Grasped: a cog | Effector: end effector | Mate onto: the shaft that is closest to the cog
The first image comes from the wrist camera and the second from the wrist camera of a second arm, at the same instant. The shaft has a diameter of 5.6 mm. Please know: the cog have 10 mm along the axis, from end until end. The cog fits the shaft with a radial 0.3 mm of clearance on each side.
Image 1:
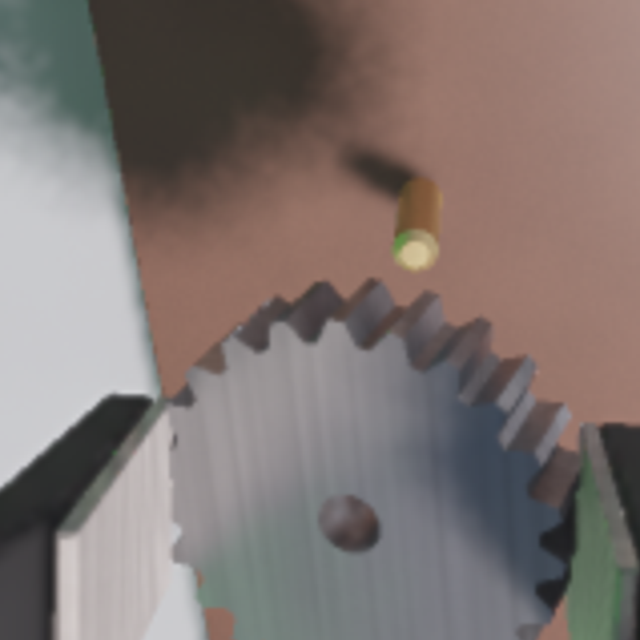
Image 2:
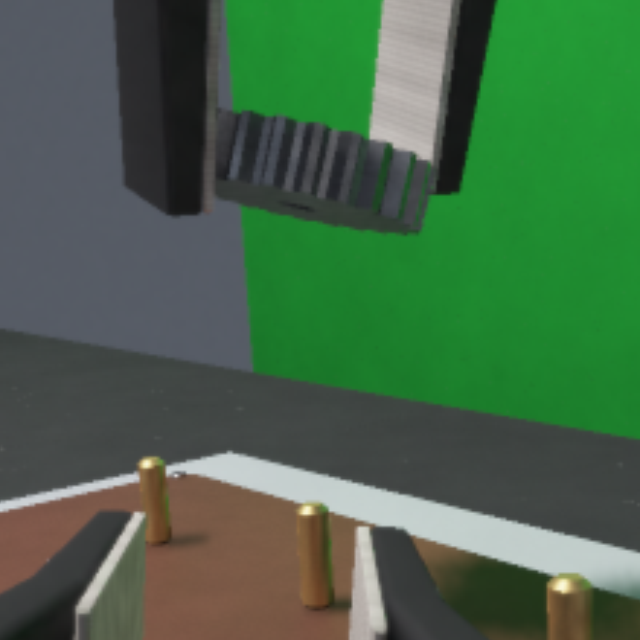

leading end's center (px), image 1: (386, 473)
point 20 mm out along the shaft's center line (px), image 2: (304, 386)
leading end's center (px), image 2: (296, 206)
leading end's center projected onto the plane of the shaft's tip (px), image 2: (315, 503)
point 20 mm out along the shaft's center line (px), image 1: (407, 332)
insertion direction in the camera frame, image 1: [0.06, -0.49, 0.87]
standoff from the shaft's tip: 48.5 mm
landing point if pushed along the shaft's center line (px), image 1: (410, 254)
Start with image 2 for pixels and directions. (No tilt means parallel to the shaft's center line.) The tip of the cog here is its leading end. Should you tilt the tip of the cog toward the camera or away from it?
away
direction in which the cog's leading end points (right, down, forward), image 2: [-0.21, 0.97, 0.14]
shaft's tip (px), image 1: (415, 254)
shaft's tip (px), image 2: (312, 504)
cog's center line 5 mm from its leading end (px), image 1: (367, 499)
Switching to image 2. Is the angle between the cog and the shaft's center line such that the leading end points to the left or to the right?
left
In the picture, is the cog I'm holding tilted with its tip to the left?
Yes
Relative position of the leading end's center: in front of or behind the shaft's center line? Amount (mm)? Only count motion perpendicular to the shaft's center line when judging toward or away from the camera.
0.3 mm behind
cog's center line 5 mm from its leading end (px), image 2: (302, 174)
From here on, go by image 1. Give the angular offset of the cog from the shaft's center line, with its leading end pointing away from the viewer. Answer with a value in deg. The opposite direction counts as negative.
1
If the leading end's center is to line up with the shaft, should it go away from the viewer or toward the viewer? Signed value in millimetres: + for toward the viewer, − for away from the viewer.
0.1
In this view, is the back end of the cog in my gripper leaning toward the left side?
Yes
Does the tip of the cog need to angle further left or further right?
Further left
